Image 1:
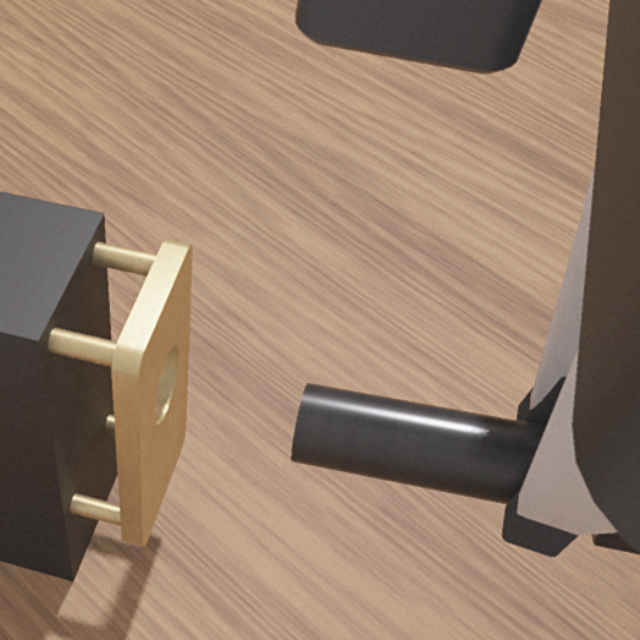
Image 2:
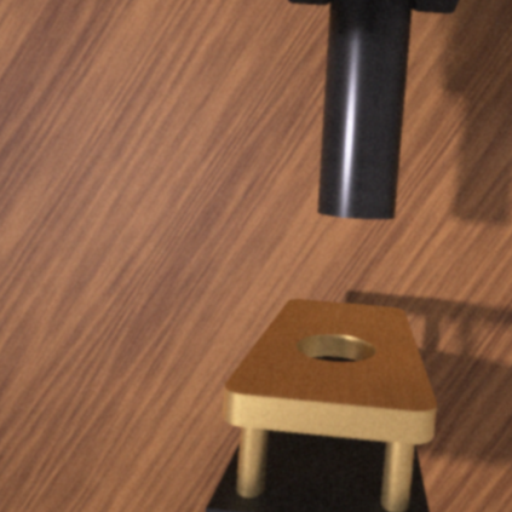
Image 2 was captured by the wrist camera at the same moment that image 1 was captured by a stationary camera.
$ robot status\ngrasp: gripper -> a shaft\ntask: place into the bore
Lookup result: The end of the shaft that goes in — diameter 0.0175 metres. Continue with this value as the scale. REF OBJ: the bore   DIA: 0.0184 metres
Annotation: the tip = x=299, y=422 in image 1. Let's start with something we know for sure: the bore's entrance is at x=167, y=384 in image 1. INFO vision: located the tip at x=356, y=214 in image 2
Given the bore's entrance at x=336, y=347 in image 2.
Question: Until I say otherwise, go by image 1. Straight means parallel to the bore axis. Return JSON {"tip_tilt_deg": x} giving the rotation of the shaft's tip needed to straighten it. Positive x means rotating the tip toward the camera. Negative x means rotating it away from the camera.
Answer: {"tip_tilt_deg": 3}
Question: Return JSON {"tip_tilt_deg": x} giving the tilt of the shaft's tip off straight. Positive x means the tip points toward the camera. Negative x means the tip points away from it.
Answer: {"tip_tilt_deg": -3}
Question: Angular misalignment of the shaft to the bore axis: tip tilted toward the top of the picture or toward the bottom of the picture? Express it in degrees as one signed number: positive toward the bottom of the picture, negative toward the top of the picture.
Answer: 3
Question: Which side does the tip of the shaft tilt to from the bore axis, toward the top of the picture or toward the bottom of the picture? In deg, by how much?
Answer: 3 degrees down
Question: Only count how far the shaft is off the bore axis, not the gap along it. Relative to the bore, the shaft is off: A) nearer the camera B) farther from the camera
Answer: A
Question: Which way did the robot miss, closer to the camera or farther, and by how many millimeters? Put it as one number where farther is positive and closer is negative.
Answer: -1.7 mm
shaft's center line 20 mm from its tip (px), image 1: x=392, y=440
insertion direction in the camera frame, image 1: [-0.95, -0.24, 0.18]
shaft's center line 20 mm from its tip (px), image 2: x=362, y=123
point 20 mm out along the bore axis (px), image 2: x=343, y=261
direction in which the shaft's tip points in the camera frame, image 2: [-0.07, 0.99, 0.13]
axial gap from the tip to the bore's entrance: 30.9 mm
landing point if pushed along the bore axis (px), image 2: x=345, y=348
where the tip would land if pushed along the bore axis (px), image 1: x=164, y=389
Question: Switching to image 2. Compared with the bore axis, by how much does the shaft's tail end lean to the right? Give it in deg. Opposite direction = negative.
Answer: -1
